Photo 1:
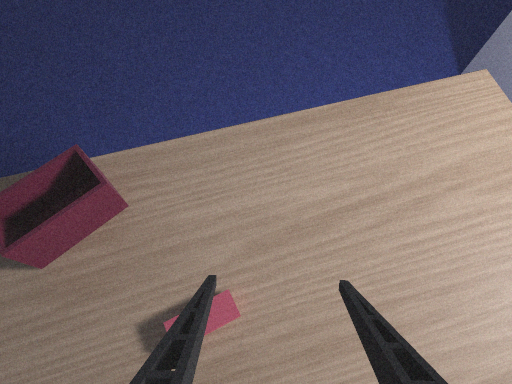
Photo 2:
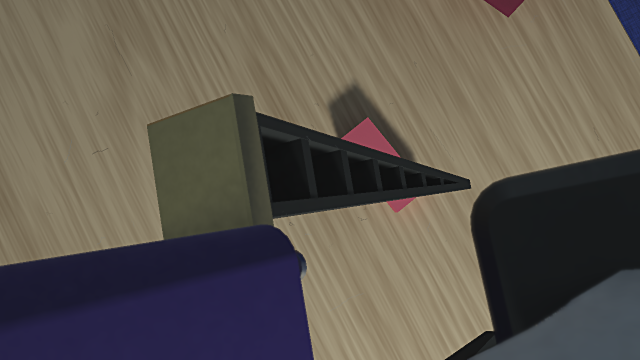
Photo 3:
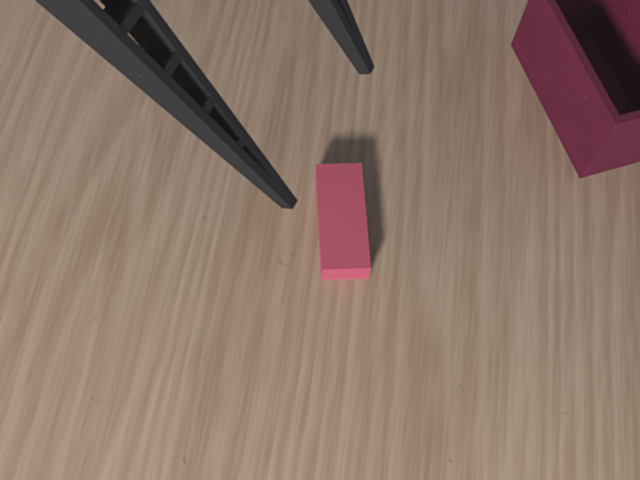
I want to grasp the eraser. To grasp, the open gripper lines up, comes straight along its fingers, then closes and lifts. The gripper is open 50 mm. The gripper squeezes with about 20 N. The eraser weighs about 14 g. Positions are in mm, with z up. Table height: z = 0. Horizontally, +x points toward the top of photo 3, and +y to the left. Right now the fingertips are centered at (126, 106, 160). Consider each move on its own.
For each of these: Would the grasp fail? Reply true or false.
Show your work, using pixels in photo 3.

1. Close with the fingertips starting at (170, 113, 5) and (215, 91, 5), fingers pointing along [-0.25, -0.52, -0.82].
Open fingertips: (298, 229) and (342, 152)
Their height above the table: 5 mm
Way in: clear.
The fingers overlap it by 11 mm from their tips.
They only catch its edge, so the first finger pushes it aside.
Answer: true

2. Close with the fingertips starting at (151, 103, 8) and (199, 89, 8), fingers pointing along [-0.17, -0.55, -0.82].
Open fingertips: (319, 262) and (348, 176)
Their height above the table: 8 mm
Way in: a finger hits the eraser at (340, 165).
Answer: true
